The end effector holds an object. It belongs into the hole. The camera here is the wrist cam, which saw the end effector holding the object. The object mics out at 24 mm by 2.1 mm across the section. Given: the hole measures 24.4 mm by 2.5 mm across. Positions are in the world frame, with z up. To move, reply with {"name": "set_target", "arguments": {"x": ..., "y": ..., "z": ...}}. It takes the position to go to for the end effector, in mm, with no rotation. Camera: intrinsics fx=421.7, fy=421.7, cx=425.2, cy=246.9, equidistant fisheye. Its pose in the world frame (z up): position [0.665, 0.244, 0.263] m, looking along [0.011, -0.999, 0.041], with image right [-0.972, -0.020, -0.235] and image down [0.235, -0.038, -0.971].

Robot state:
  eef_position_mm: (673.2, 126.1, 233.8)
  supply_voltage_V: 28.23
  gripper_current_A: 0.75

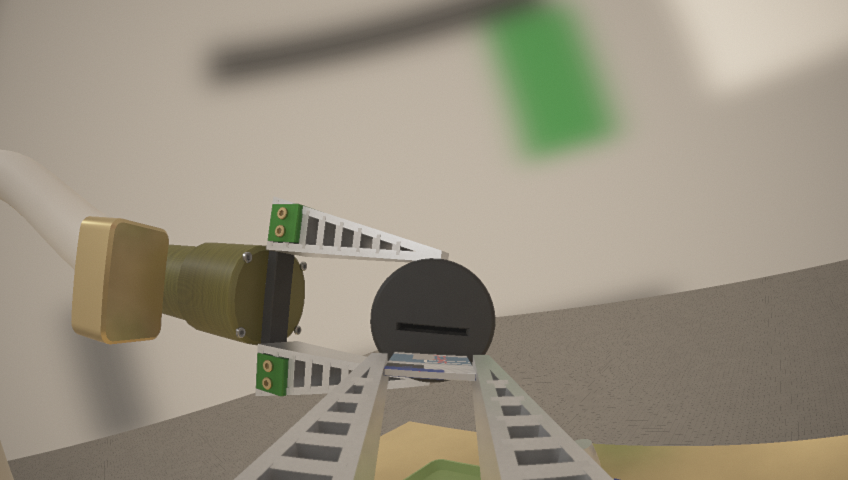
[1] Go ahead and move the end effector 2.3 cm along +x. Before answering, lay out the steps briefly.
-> Now at (673.2, 126.1, 233.8)
Move by (23.0, 0.0, 0.0)
x: 673.2 + 23.0 = 696.2
y: 126.1 + 0.0 = 126.1
z: 233.8 + 0.0 = 233.8
So: {"name": "set_target", "arguments": {"x": 696.2, "y": 126.1, "z": 233.8}}
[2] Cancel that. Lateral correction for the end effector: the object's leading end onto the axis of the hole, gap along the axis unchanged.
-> {"name": "set_target", "arguments": {"x": 670.4, "y": 125.5, "z": 242.5}}
